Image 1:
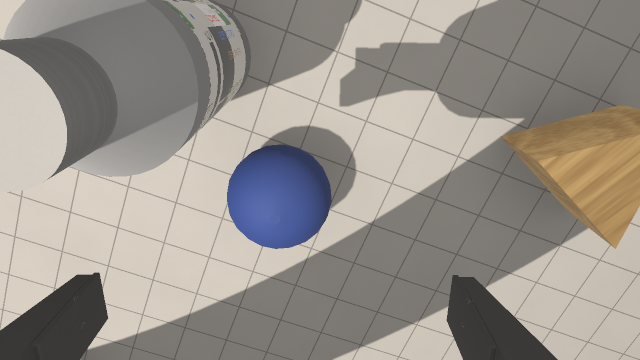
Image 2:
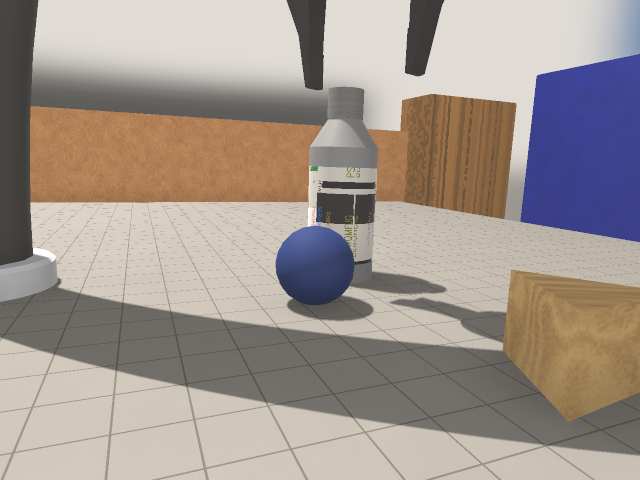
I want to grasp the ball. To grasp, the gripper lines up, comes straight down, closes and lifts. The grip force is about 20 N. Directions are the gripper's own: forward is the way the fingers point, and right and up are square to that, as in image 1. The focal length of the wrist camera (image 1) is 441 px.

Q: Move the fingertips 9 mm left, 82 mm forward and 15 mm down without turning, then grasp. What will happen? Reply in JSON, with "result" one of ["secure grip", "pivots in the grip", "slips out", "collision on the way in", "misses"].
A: {"result": "misses"}

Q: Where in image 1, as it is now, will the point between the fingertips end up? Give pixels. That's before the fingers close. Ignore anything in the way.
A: [273, 210]

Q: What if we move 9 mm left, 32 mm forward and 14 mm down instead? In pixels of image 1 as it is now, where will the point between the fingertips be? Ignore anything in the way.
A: [258, 272]

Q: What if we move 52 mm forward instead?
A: [290, 205]

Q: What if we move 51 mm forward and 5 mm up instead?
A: [290, 192]

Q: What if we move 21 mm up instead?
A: [275, 213]

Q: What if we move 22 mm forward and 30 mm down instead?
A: [285, 335]

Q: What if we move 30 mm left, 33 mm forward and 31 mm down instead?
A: [196, 315]

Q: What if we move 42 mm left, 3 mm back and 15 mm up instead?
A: [78, 245]
